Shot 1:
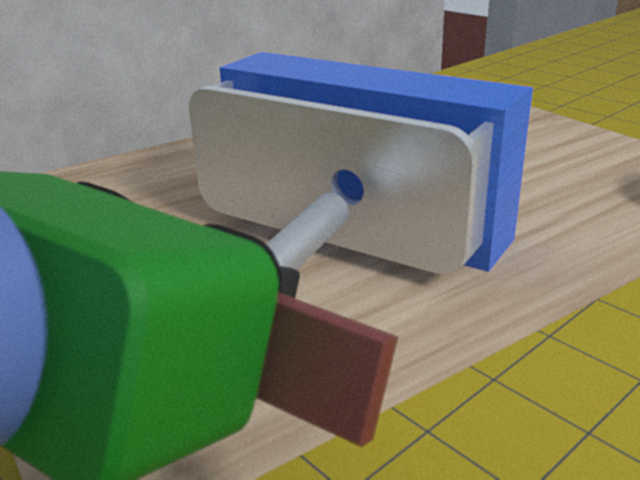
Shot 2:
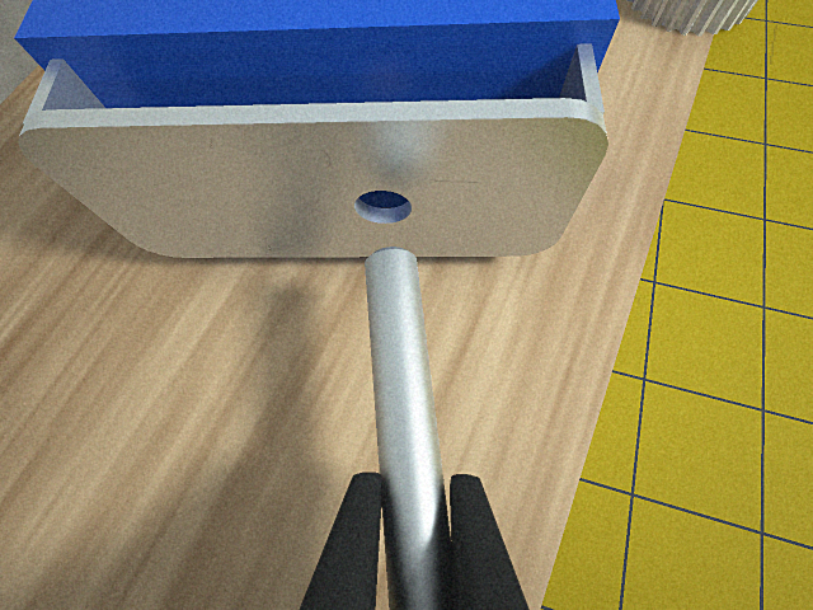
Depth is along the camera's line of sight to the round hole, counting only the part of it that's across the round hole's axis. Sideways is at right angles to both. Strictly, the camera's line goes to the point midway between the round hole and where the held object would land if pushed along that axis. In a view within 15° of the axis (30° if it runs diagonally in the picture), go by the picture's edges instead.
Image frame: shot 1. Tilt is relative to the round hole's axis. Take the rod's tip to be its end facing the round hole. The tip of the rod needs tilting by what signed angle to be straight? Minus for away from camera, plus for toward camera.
+6°

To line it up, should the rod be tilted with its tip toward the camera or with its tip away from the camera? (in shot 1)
Tilt it 6° with its tip toward the camera.

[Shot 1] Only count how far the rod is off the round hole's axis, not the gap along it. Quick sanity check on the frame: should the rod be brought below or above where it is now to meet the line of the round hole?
Above

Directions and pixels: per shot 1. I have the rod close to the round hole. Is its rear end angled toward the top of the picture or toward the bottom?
Bottom

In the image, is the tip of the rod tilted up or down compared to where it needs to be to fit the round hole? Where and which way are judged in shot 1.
up

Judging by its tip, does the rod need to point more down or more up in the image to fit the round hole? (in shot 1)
down
